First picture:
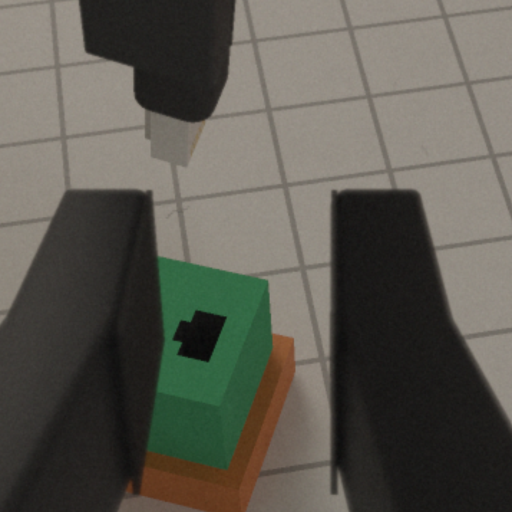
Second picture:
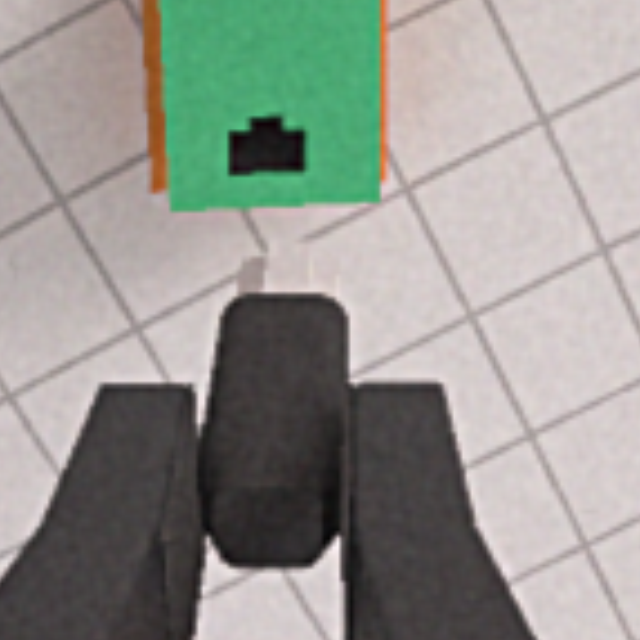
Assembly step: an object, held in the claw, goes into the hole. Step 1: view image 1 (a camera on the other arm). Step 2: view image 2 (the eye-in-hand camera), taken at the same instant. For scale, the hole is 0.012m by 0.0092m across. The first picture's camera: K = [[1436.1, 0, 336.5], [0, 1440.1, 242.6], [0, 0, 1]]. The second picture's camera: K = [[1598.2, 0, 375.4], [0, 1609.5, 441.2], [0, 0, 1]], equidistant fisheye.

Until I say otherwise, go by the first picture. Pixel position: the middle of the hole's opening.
[202, 335]
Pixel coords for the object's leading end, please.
[179, 137]
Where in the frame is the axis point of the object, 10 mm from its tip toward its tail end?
[180, 103]
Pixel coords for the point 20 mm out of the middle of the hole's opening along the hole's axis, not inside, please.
[194, 276]
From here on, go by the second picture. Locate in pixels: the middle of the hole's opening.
[267, 152]
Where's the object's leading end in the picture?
[291, 281]
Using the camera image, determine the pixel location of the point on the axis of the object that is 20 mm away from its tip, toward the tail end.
[283, 368]
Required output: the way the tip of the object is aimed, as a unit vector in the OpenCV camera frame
[0.00, -0.55, 0.83]
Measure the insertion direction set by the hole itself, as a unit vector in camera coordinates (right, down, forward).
[-0.10, -0.42, 0.90]
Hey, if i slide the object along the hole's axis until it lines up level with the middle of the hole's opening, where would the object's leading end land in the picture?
[270, 155]
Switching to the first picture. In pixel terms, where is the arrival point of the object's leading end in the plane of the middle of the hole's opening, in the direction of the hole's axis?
[205, 334]
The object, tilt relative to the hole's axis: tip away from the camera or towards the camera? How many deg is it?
9° away
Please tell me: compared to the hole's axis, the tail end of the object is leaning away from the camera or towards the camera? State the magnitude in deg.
9° towards
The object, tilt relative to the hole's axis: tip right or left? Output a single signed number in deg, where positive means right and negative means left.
-5
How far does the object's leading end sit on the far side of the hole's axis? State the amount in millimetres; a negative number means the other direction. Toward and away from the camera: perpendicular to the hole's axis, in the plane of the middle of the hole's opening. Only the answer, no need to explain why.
0.2
